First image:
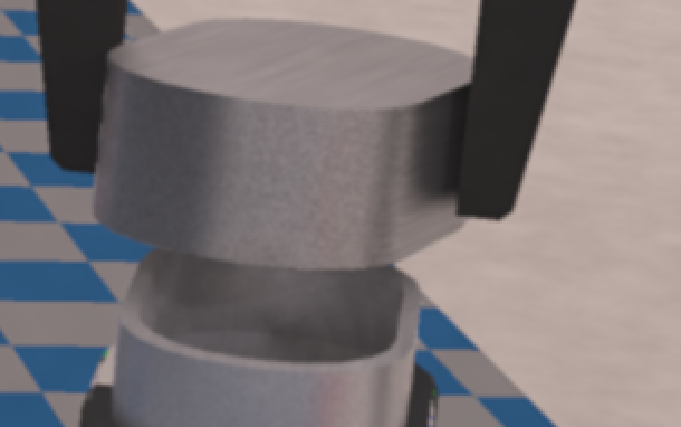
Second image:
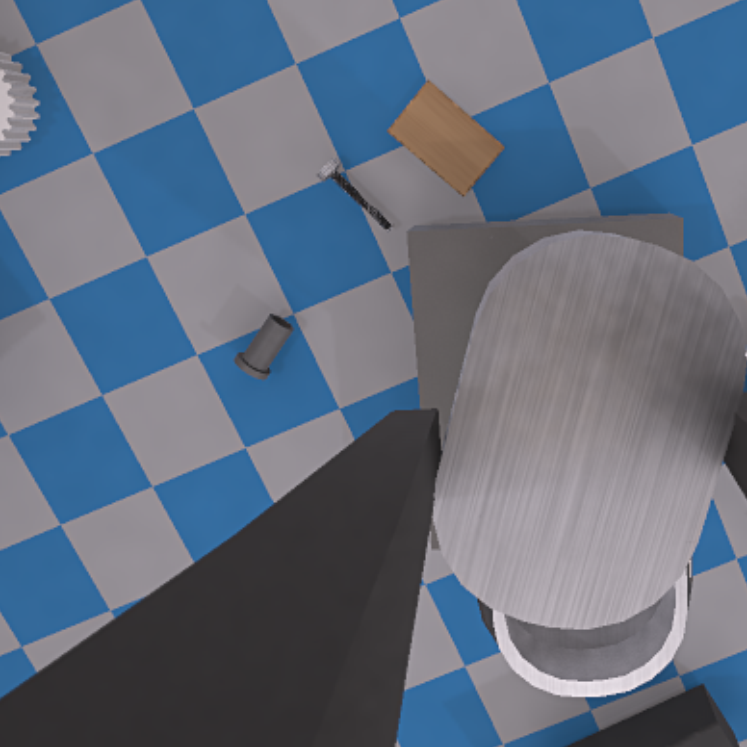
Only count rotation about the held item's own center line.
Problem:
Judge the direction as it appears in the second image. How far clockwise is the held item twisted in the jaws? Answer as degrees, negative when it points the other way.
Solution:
+17.5
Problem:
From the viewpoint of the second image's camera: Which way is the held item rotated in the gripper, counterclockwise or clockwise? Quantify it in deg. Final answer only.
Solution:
Clockwise, 17.5 degrees
